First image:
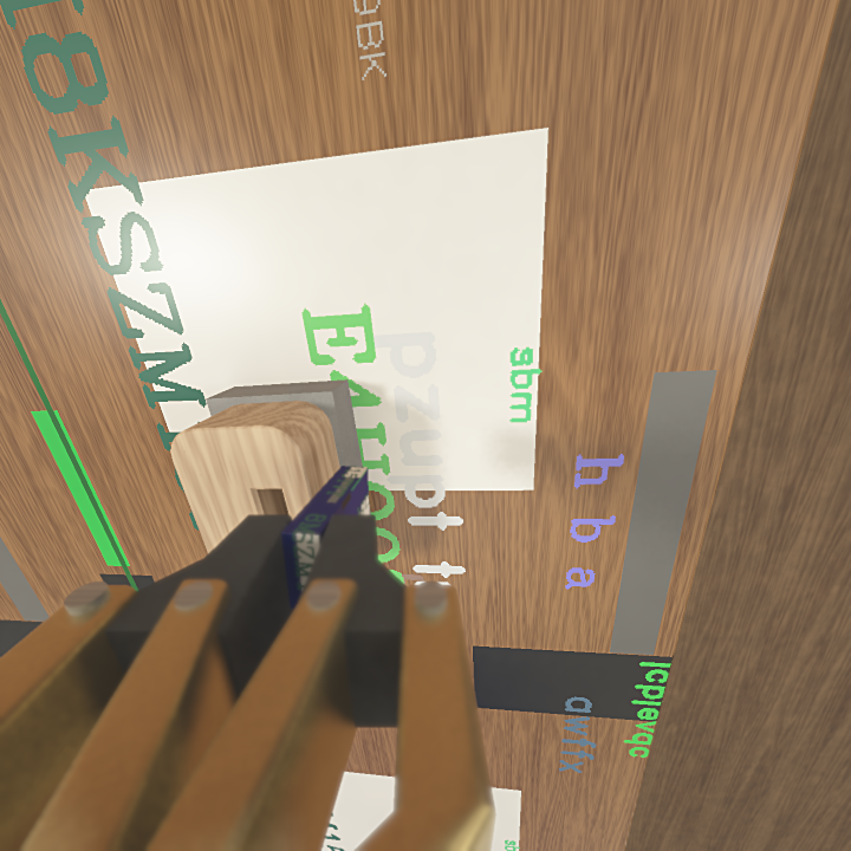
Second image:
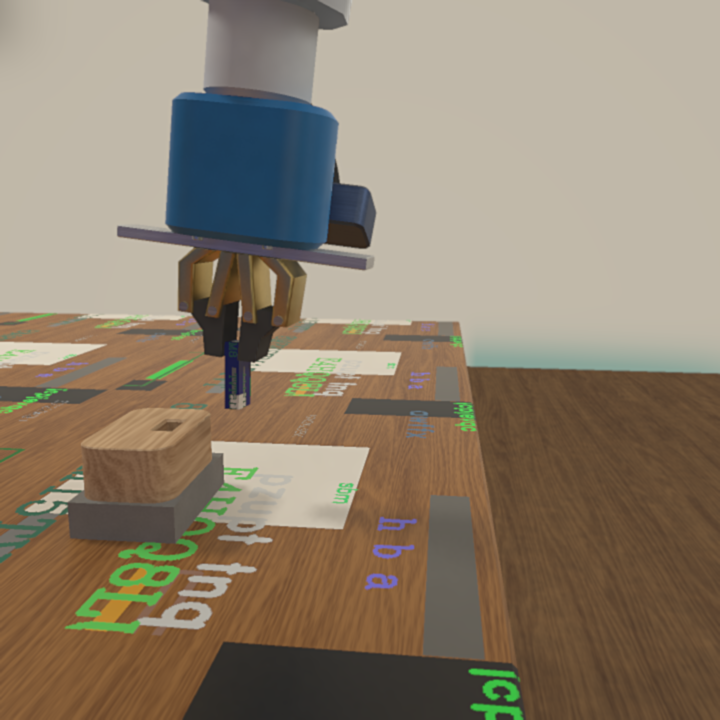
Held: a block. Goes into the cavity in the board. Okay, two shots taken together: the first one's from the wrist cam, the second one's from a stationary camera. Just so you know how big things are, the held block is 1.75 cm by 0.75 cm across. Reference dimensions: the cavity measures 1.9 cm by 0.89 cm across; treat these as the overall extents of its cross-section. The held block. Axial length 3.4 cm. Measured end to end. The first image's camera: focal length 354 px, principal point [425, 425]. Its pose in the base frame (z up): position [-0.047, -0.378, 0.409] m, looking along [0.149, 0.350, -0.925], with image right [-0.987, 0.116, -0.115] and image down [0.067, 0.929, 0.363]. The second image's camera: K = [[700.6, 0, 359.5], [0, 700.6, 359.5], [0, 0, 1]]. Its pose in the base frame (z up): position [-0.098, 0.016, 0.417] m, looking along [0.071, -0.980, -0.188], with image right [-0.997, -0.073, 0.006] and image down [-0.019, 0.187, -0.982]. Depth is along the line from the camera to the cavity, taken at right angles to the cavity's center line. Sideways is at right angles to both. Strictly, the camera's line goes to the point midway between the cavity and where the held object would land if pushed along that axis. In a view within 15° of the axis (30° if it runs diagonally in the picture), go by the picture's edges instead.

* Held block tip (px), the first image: [356, 494]
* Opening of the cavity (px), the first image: [274, 515]
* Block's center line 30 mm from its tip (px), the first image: [311, 561]
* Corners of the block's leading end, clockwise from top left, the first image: [342, 465], [367, 467], [369, 522], [345, 521]
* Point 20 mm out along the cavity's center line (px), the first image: [237, 558]
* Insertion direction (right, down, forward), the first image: [0.11, -0.36, 0.92]
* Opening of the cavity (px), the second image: [168, 424]
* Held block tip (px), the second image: [237, 406]
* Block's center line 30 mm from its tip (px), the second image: [238, 348]
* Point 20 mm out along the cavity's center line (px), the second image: [166, 386]
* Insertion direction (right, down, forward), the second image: [-0.01, 0.98, 0.19]
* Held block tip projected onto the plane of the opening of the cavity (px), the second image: [238, 420]
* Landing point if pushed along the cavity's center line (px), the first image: [363, 481]

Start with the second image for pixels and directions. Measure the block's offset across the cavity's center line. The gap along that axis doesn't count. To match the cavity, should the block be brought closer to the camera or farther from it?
Closer

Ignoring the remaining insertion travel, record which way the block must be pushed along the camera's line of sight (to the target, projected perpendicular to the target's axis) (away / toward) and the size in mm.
Toward, 1.1 mm

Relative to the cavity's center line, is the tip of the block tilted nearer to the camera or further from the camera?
Nearer

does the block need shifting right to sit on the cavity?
no

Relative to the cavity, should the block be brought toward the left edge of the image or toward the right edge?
It should be brought toward the left edge.

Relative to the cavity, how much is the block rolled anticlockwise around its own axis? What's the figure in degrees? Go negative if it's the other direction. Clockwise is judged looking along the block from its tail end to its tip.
-5

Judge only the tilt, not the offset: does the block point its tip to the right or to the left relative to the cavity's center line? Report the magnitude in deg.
Left, 2°

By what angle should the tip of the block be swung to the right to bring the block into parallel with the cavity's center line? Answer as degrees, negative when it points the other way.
2
